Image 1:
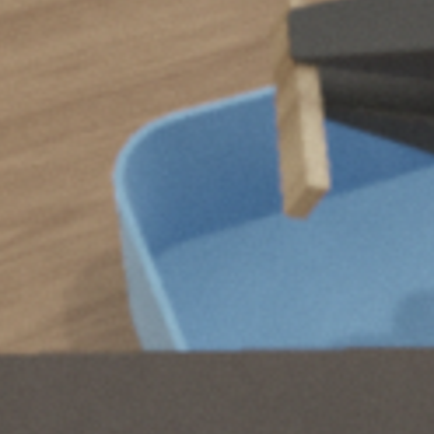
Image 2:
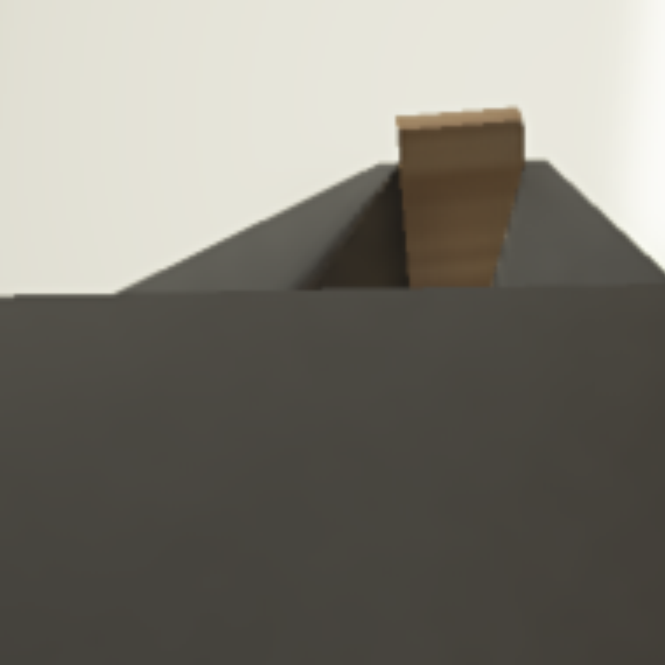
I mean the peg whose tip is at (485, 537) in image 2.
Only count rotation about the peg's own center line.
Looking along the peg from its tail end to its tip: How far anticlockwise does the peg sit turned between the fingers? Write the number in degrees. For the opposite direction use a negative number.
12
